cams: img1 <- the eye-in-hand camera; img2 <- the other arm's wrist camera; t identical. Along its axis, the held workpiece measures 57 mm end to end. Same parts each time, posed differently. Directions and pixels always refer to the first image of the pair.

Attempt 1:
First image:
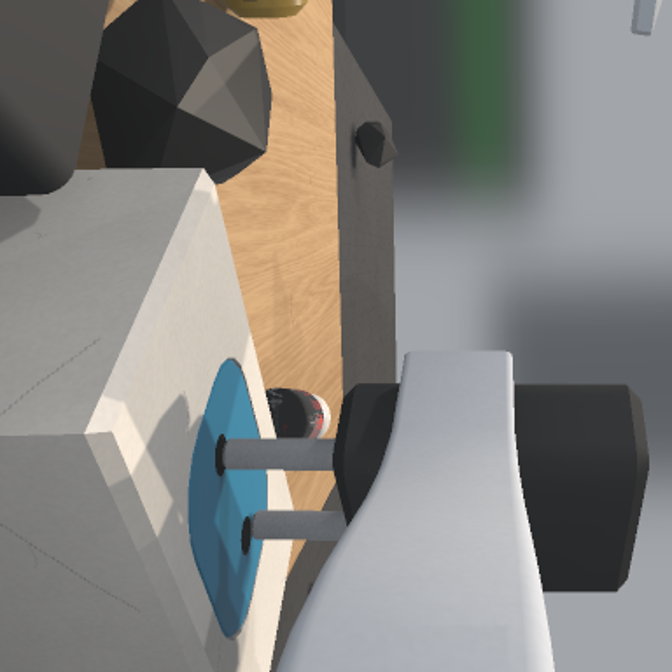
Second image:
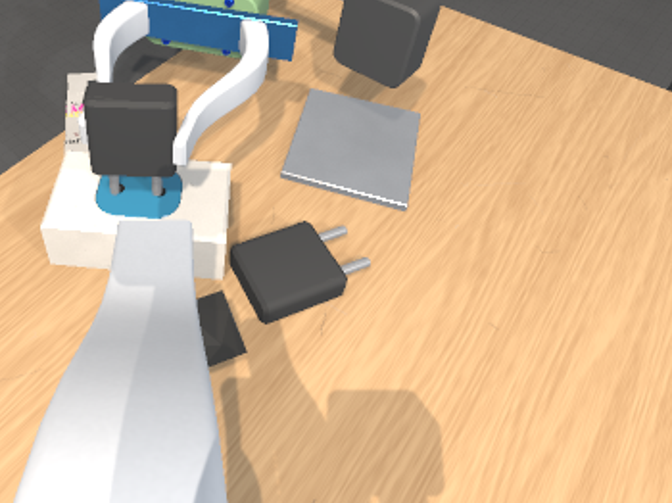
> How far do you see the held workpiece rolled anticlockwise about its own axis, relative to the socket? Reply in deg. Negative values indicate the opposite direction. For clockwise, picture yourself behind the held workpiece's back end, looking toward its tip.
4

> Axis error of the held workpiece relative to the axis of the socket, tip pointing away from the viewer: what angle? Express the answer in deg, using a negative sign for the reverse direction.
2

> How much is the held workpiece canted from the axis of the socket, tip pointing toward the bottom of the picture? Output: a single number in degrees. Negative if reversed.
-2

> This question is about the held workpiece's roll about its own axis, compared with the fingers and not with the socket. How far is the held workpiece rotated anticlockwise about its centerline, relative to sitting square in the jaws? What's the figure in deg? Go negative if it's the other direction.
15
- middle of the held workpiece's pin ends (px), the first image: [241, 491]
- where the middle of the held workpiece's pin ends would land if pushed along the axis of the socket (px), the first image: [238, 491]

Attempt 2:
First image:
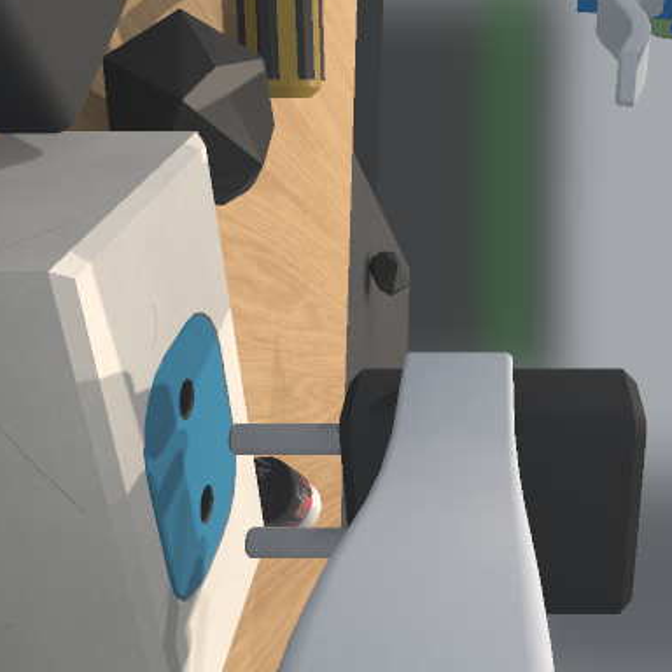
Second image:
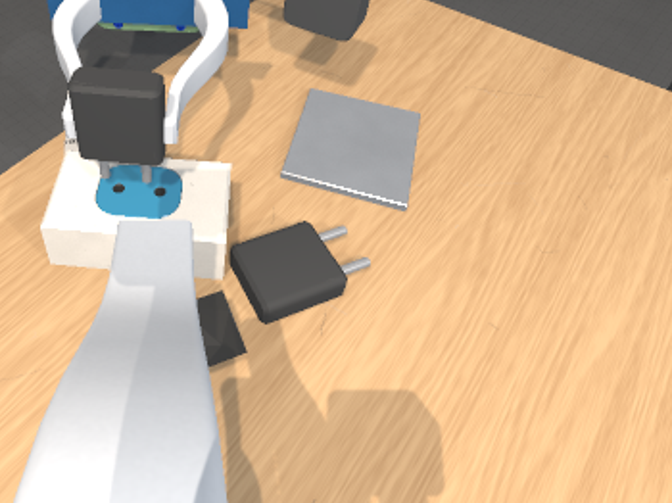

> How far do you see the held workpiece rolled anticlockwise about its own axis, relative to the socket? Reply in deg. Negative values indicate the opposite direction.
-1

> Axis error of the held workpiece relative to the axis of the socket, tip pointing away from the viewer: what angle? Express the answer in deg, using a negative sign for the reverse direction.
0

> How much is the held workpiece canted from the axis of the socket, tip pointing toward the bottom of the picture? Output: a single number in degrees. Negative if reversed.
0

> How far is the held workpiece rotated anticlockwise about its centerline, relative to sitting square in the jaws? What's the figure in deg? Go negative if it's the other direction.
-3
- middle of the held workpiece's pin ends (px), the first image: [240, 492]
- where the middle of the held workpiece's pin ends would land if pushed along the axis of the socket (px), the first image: [200, 492]
